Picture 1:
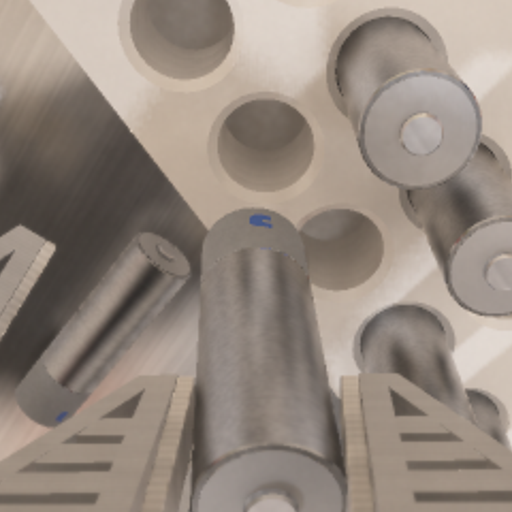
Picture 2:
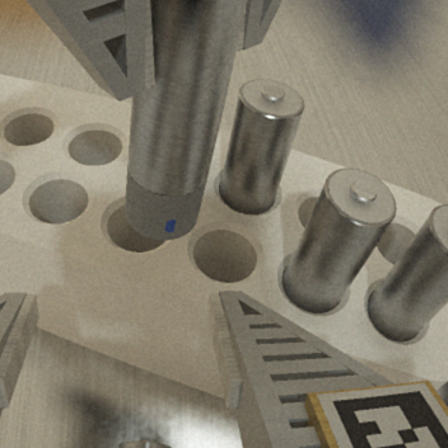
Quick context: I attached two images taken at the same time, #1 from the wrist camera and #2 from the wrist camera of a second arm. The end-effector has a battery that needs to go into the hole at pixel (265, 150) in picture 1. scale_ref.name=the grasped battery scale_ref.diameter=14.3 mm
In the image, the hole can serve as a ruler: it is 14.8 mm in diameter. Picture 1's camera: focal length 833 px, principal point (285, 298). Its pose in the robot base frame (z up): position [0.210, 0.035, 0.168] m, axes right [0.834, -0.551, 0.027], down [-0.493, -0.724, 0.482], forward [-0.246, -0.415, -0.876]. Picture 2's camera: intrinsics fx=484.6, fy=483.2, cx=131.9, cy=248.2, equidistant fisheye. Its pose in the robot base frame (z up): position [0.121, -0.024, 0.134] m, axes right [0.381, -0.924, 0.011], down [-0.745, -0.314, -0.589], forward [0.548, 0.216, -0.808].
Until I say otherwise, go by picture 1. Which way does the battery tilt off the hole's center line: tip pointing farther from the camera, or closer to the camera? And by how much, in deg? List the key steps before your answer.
Tip at (253, 253)
30 mm back along its center line: (261, 376)
If it were straight, that would be at (250, 372)
The difference has a component of 4.4 px farther from the camera
At about 7.61 px/mm, that's 4.4 / 7.61 = 0.6 mm
Its tail end leans asin(0.6 / 30) = 1° that way, so its tip points closer to the camera
Answer: 1° closer

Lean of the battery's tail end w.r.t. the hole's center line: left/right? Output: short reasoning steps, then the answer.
Tip at (253, 253)
30 mm back along its center line: (261, 376)
If it were straight, that would be at (250, 372)
The difference has a component of 10.6 px right
At about 9.15 px/mm, that's 10.6 / 9.15 = 1.2 mm
Its tail end leans asin(1.2 / 30) = 2° that way, so its tip points left
Answer: Right

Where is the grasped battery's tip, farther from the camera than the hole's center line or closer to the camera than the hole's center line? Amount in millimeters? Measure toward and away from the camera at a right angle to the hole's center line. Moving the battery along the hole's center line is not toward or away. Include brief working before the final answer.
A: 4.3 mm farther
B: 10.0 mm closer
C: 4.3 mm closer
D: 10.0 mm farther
Picture 1: tip at (253, 253), hole at (265, 150)
Picture 2: tip at (161, 212), hole at (138, 222)
Let g be the gap along the axis, d the offset away from picture 1's camera, and s the offset to the right in picture 1
s ≈ -1.8 mm
In picture 1 it looks 14.2 mm out along the axis: 0.32 g + 0.95 d + 0.02 s = 14.2
In picture 2 it looks 2.2 mm out along the axis: 0.63 g - 0.63 d + 0.45 s = 2.2
Solving: g = 14.8 mm, d = 10.0 mm
Answer: D

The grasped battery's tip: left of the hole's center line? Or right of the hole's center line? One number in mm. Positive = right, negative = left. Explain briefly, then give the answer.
Tip at (253, 253), hole at (265, 150)
Gap along the axis ≈ 14.8 mm
Pushed straight in, it lands at (253, 211)
Its miss has a component of 11.9 px left
Scale that way ≈ 6.52 px/mm
Offset = 11.9 / 6.52 = 1.8 mm
Answer: -1.8
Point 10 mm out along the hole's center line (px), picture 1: (266, 173)
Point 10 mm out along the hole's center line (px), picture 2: (139, 193)
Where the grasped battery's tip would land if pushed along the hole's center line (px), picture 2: (157, 256)

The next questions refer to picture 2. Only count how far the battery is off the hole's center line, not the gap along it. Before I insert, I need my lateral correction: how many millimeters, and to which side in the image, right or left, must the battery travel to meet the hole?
4.6 mm, left

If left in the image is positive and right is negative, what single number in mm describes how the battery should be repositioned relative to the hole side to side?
+4.6 mm
